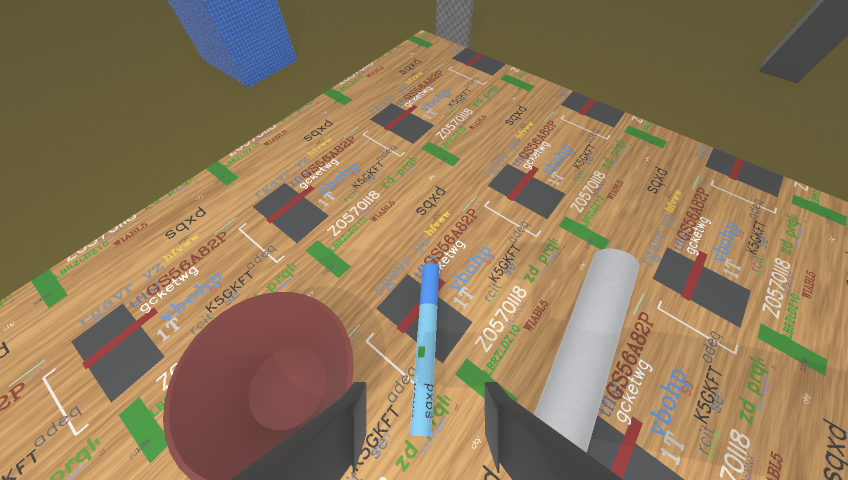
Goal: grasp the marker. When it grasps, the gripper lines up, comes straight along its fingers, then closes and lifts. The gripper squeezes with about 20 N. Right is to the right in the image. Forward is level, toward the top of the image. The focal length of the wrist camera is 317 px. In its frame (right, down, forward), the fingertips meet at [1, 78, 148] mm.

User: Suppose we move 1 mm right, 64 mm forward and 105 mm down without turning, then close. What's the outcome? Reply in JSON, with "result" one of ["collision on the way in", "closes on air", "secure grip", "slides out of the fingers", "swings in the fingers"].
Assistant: {"result": "secure grip"}
